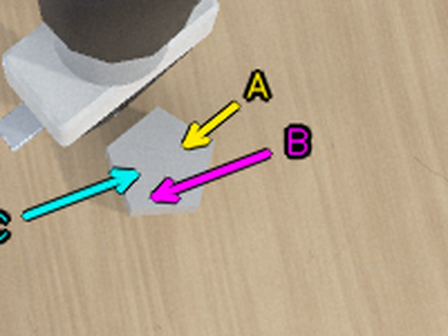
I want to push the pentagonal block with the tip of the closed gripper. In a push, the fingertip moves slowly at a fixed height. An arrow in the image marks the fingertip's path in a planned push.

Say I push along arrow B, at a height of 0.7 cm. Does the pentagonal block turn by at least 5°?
Yes
